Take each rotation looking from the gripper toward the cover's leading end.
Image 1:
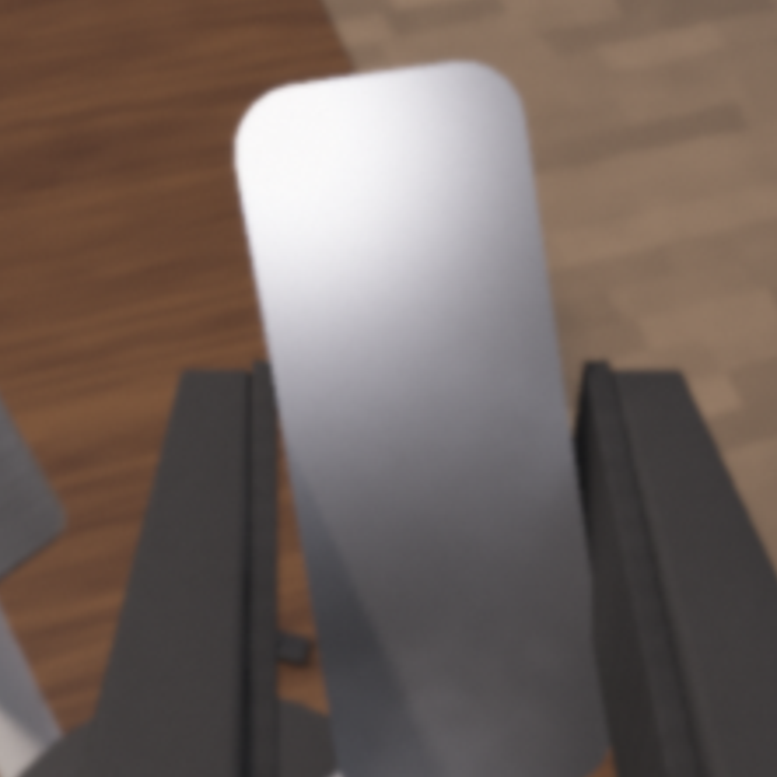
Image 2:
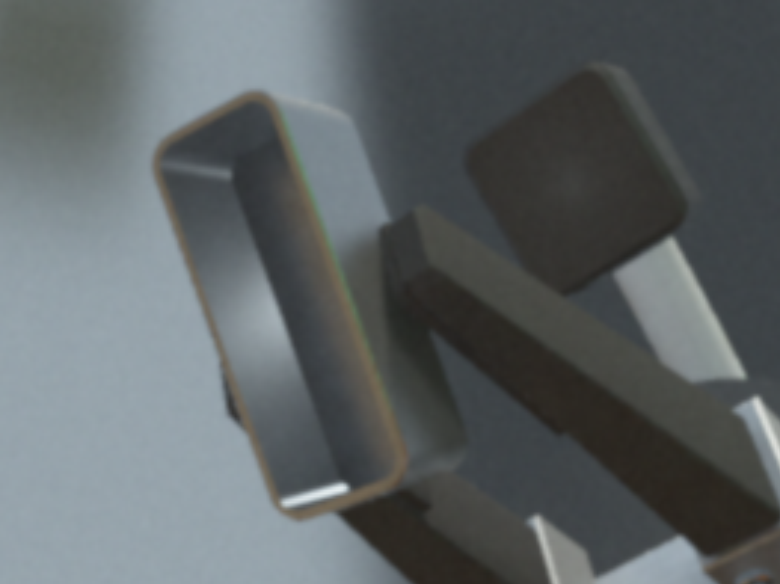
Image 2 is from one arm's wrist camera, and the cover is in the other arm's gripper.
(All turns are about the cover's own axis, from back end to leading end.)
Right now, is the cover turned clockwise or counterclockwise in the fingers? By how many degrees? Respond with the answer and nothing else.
counterclockwise, 9 deg
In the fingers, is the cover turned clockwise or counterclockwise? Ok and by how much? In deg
counterclockwise, 9 deg
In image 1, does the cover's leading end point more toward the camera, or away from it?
away
